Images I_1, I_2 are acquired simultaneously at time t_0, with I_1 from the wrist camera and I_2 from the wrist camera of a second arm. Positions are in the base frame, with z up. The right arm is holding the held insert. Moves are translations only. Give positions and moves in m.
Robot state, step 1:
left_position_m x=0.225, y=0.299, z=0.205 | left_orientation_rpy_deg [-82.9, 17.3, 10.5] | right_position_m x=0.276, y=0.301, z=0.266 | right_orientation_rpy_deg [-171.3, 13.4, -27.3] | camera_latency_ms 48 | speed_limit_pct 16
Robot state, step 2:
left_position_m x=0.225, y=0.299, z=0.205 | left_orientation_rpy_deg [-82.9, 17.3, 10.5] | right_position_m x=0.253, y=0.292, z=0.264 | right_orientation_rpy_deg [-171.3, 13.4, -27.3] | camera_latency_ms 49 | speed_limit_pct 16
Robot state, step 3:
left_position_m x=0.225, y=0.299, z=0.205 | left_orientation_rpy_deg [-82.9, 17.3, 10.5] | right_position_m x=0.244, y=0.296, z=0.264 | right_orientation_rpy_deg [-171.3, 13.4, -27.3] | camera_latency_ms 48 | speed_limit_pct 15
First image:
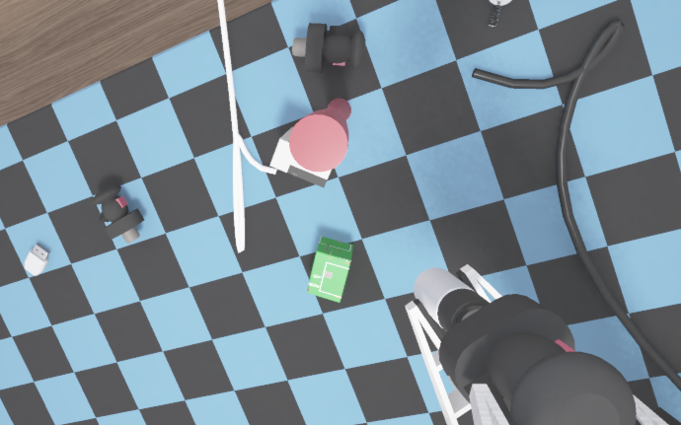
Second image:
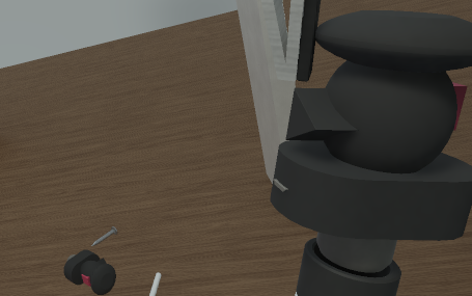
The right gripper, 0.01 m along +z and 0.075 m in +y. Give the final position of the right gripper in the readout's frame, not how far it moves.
x=0.244, y=0.371, z=0.274

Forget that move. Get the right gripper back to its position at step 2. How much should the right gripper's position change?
x=0.009, y=-0.004, z=0.000
